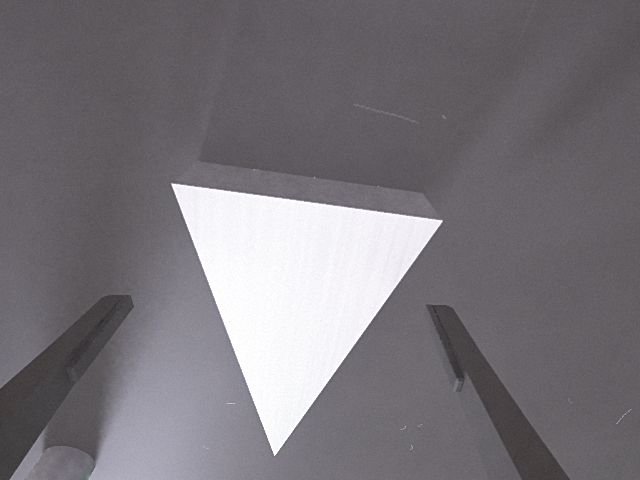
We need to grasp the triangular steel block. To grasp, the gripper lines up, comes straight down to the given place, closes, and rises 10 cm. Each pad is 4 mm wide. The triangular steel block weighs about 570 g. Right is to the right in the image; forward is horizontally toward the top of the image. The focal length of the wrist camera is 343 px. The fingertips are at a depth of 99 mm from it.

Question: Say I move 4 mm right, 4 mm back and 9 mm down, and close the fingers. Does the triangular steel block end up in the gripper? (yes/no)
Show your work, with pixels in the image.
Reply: Open fingertips: (163, 293) and (427, 301)
Their height above the table: 11 mm
Way in: clear.
The fingers overlap it by 9 mm from their tips.
Width at the pads: 46 mm
Once gripped, the pads press on it about 15° from head-on.
Weight: about 570 g
Center of mass: (296, 294), 1 mm horizontally from the middle of where it's gripped
The pads can hold that.
Answer: yes

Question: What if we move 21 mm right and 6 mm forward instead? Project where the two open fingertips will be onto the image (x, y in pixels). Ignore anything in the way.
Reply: (203, 284) and (502, 293)

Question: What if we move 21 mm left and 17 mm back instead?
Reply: (81, 343) and (350, 351)

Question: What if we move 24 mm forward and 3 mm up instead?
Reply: (101, 229) and (441, 240)

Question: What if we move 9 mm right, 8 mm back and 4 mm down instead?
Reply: (175, 314) and (447, 322)
